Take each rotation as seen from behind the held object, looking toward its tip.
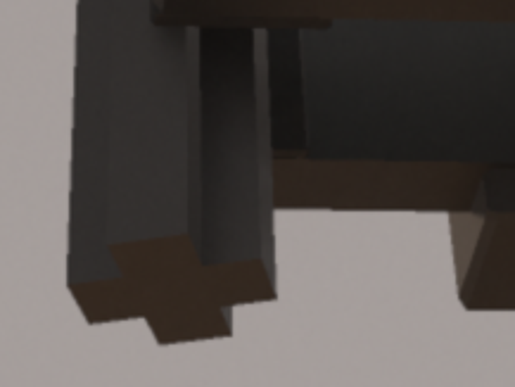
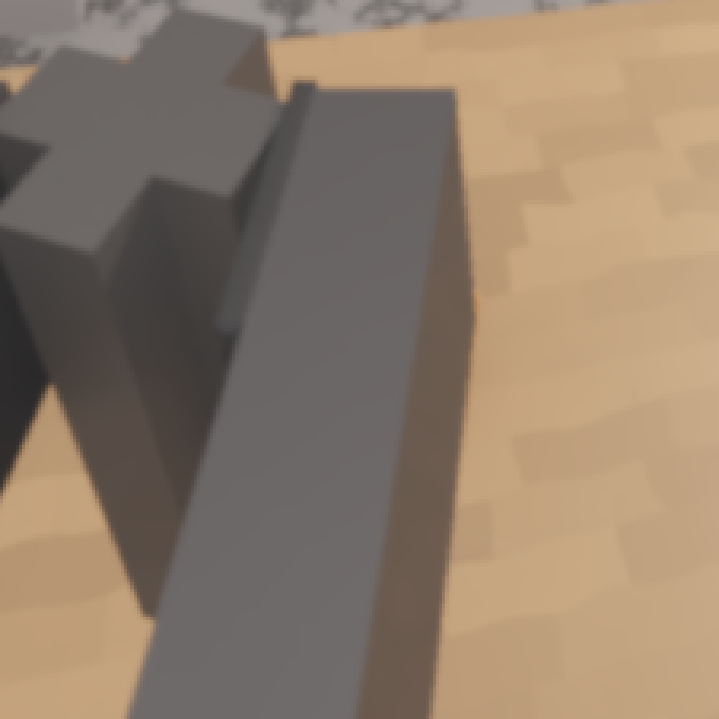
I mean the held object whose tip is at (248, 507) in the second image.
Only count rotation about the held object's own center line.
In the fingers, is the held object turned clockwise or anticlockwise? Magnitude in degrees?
Clockwise, 16.3°
